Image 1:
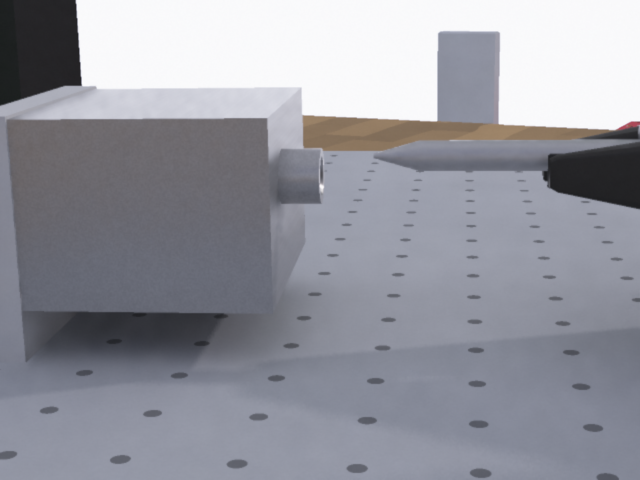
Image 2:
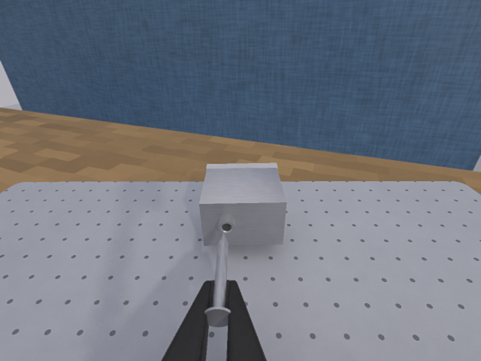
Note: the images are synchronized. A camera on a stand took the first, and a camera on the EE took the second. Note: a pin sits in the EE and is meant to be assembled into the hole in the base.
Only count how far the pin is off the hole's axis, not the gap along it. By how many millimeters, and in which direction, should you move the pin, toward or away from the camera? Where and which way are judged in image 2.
4 mm away from the camera

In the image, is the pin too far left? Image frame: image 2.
Yes

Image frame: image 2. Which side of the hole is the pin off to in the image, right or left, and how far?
Left, 1 mm
